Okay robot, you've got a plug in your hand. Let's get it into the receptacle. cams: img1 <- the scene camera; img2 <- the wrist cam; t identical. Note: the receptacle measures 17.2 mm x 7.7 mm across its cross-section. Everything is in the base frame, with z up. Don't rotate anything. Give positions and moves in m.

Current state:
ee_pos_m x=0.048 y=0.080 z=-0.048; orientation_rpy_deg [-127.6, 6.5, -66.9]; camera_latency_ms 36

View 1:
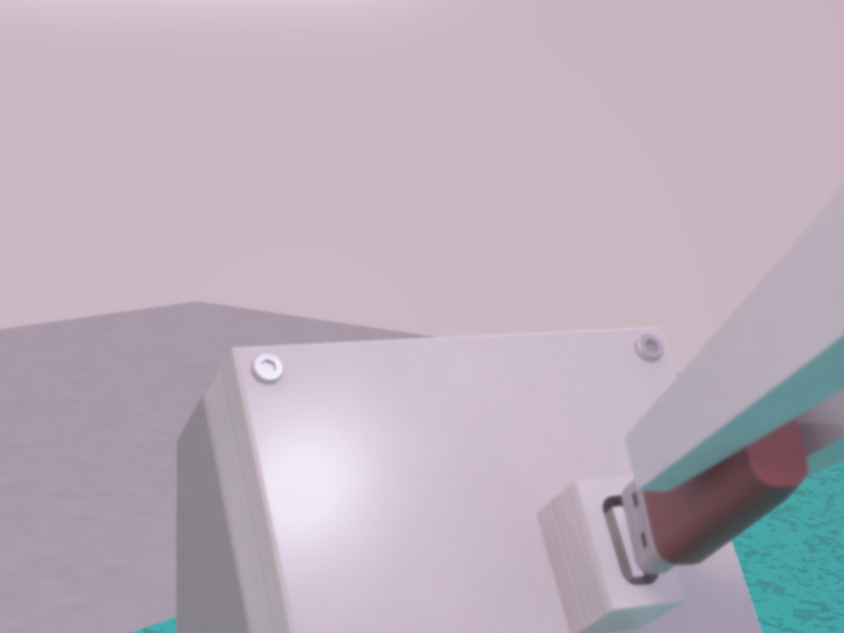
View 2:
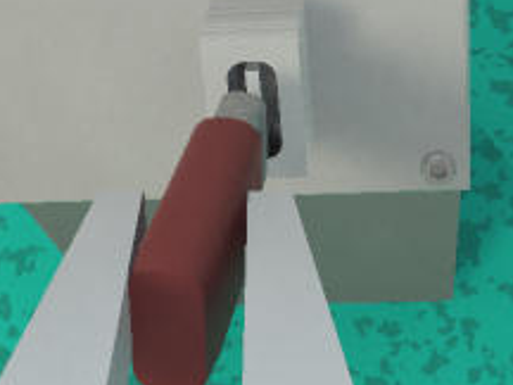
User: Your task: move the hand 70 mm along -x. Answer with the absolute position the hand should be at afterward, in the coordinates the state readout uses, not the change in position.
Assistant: x=-0.022 y=0.080 z=-0.048
